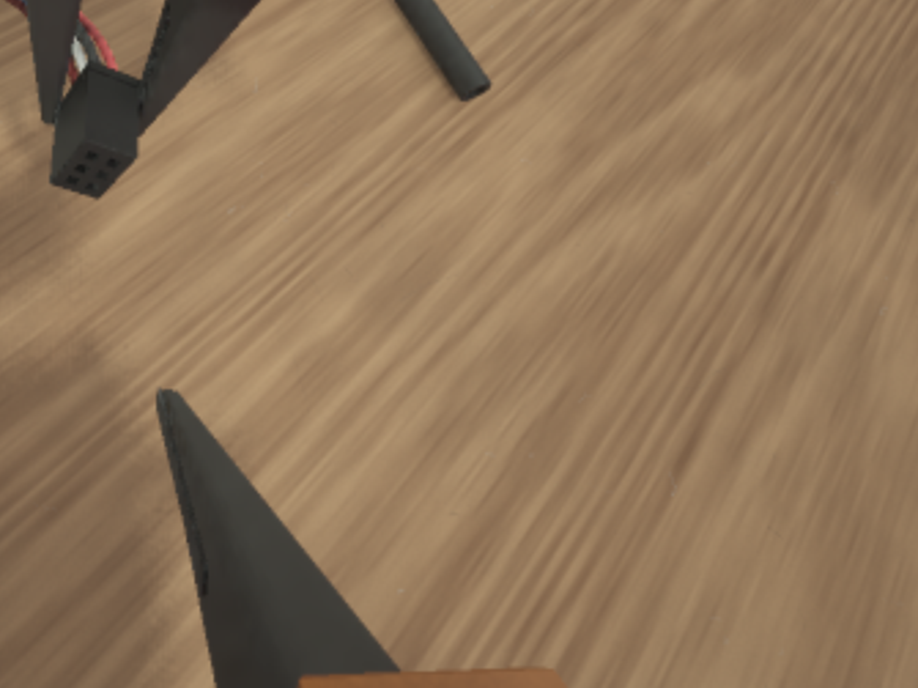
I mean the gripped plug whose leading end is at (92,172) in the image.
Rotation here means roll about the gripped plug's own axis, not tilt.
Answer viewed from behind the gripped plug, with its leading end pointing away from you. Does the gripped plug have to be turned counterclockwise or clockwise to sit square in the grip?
clockwise
